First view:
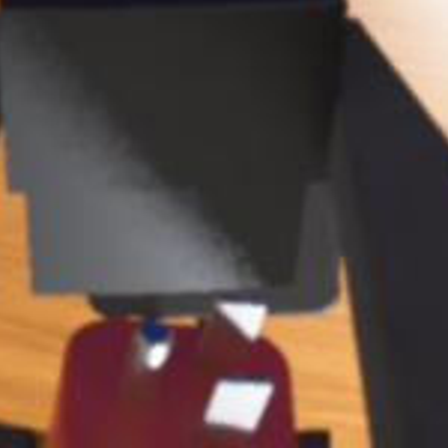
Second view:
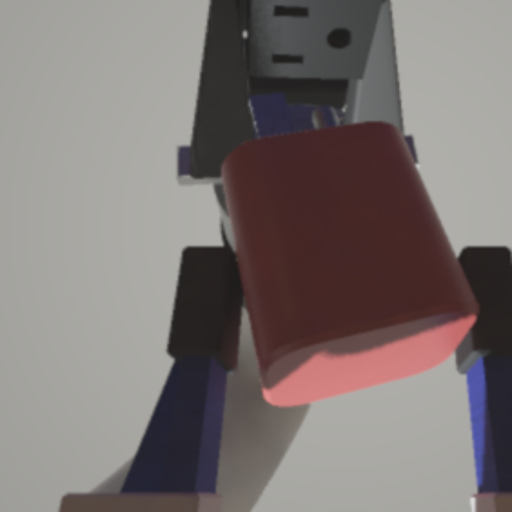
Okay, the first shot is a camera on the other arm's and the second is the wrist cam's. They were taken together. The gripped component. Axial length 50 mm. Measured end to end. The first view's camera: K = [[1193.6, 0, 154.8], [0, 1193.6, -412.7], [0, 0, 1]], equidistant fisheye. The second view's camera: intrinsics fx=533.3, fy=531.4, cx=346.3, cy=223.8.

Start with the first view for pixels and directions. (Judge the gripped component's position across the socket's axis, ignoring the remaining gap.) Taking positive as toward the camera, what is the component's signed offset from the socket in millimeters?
-0.8 mm
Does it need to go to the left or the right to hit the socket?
left
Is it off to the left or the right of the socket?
right
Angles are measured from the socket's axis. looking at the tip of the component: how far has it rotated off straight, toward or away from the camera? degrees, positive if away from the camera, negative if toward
-3°
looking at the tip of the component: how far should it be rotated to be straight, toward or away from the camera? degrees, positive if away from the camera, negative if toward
+3°
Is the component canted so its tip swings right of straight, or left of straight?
Right
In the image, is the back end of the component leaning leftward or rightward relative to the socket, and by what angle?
Leftward, 8°
